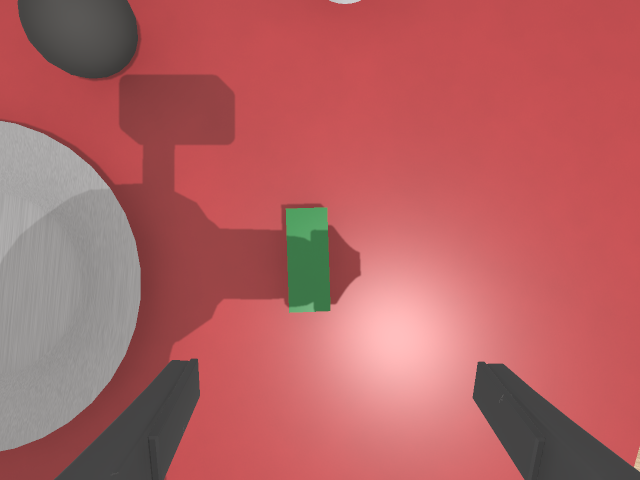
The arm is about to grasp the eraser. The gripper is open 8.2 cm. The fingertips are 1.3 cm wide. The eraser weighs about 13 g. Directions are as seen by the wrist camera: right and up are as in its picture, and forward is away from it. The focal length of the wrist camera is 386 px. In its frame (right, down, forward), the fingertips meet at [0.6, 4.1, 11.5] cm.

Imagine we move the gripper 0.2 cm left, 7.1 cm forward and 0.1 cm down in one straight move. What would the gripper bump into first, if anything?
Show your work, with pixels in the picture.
Path of the gripper's tip: [338, 378] to [326, 327]
Height above the table: 11.1 cm to 4.0 cm
Nothing is in the way.
Answer: Nothing
